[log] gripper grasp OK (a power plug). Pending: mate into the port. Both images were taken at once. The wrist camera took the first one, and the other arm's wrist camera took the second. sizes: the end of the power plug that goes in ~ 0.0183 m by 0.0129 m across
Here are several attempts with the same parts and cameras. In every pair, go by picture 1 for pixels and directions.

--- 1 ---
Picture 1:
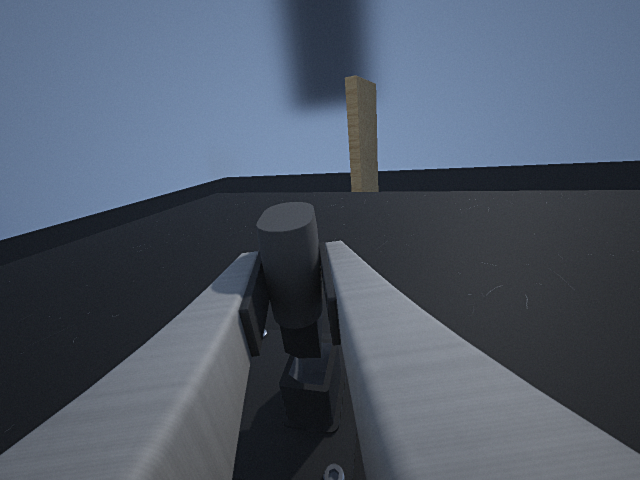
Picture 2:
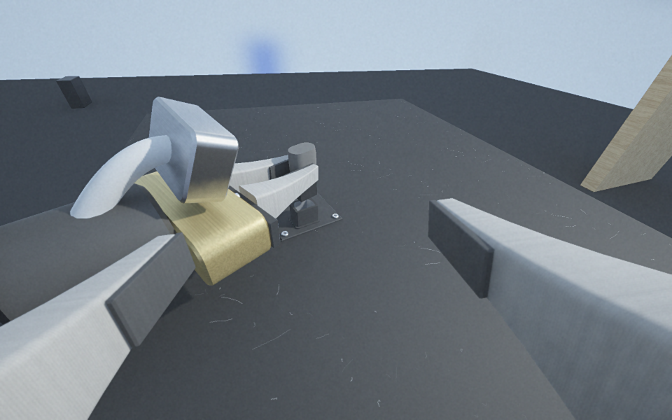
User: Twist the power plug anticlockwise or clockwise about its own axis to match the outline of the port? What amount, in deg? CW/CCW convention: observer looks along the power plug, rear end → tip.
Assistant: Clockwise, 10 deg

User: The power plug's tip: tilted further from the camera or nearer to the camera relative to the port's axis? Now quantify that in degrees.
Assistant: Further, 4 deg

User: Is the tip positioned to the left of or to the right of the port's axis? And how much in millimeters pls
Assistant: Left, 1 mm

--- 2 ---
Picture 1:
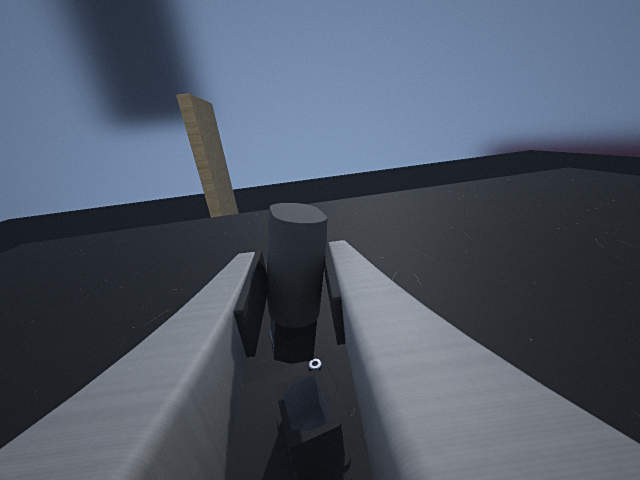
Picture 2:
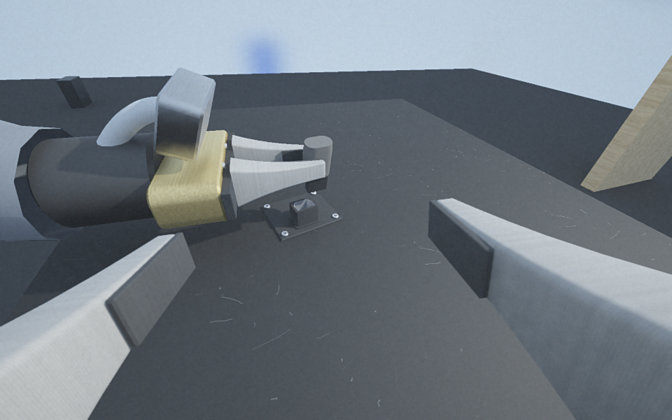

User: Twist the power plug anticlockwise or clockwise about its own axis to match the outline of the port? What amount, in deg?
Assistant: Anticlockwise, 4 deg

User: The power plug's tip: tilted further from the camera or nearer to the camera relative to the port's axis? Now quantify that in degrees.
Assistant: 0 deg

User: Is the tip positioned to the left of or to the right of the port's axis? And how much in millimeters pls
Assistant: Left, 1 mm
